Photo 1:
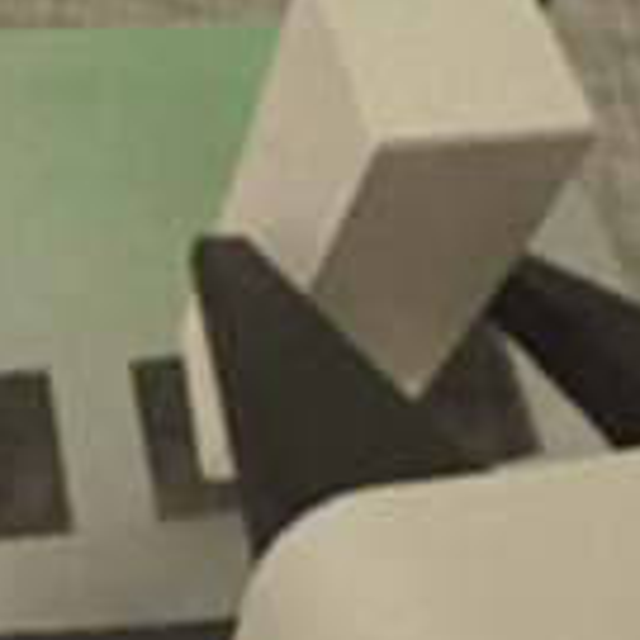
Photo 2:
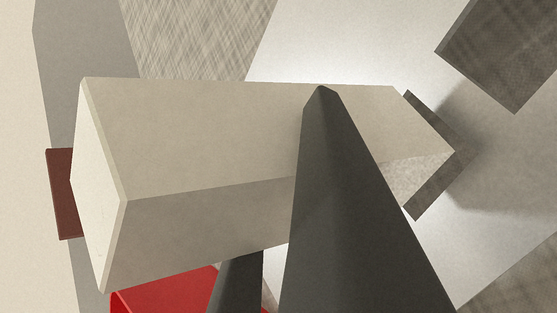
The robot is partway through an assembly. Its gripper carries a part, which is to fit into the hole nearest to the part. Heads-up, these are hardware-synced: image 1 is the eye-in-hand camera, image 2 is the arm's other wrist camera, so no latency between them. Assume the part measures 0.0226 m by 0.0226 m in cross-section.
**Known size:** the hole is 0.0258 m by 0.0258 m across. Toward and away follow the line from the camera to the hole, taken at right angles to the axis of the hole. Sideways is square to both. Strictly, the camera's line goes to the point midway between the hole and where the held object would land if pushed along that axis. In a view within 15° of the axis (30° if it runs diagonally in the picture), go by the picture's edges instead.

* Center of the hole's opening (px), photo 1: [229, 429]
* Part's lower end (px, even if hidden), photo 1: [270, 396]
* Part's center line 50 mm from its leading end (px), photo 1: [386, 180]
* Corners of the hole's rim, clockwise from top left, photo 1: [127, 360], [290, 341], [331, 498], [158, 524]
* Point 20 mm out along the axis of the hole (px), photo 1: [268, 364]
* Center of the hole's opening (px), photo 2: [411, 155]
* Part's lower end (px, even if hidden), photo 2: [395, 149]
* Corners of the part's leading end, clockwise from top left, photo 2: [394, 89], [453, 150], [397, 208], [351, 148]
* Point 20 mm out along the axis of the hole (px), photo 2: [363, 160]
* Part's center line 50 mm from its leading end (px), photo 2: [220, 171]
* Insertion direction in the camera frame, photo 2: [0.78, -0.06, 0.62]
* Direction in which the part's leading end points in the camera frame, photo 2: [0.79, -0.09, 0.60]
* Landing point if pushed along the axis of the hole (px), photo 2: [419, 147]
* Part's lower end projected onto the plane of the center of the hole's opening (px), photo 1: [250, 428]
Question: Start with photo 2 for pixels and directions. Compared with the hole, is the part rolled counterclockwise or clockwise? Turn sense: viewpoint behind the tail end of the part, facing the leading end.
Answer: Clockwise
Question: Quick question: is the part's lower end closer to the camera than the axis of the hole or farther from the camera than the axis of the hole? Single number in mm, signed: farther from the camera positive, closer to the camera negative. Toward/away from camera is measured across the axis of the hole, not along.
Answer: -2.6
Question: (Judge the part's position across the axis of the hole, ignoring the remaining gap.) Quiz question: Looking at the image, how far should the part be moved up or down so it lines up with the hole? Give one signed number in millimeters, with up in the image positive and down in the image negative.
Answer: -1.9 mm
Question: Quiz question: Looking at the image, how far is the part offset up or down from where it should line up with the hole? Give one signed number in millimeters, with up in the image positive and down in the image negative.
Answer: +1.9 mm
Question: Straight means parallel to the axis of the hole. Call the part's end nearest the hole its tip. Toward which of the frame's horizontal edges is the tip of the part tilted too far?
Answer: Toward the top edge
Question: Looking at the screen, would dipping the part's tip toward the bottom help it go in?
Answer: Yes
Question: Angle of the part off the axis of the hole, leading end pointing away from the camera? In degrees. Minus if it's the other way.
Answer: -2
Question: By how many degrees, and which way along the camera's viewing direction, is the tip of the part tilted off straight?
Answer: 2° toward the camera
